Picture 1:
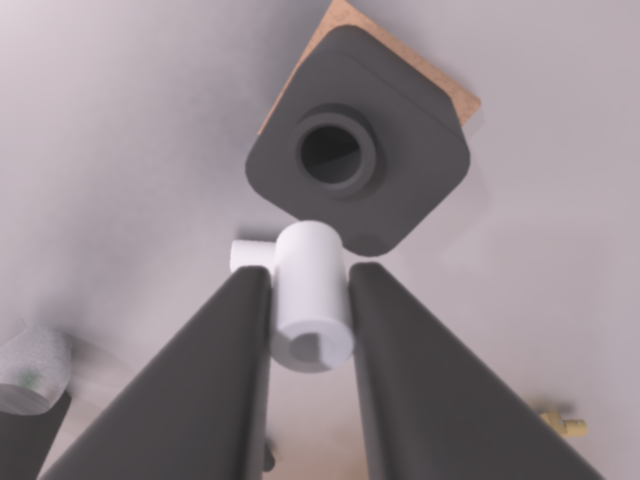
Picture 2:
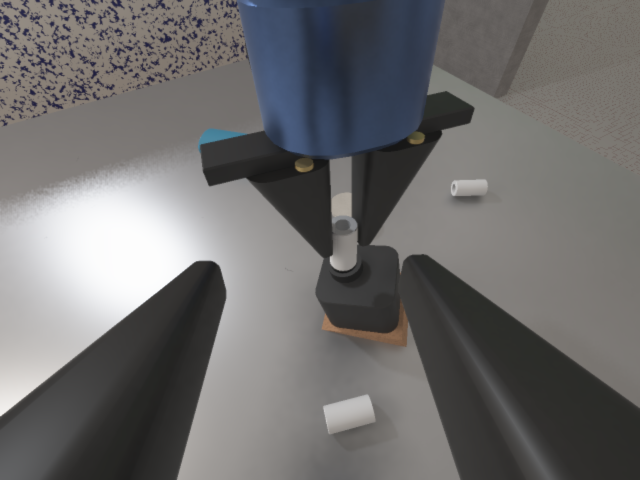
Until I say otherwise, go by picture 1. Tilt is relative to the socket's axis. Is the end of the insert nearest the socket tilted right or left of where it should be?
left

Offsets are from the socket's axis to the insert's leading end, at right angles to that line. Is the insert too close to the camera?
No.

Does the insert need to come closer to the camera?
Yes.

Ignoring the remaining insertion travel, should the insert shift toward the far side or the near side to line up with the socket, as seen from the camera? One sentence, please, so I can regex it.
It should shift toward the near side.
